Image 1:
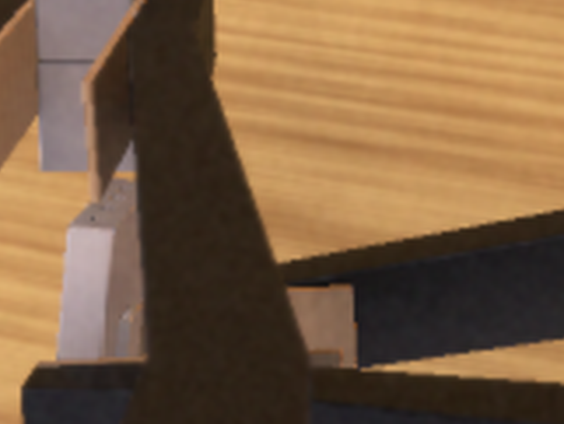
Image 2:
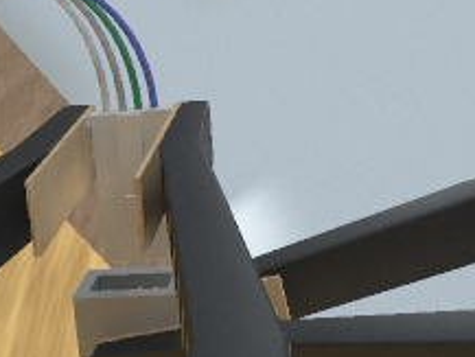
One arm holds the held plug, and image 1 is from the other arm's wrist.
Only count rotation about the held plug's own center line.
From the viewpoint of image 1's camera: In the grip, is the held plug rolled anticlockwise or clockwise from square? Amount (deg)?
5 degrees clockwise

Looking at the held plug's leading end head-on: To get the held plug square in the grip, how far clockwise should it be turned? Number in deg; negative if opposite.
-5

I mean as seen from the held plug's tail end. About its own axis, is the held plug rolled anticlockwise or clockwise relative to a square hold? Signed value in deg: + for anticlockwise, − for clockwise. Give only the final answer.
5
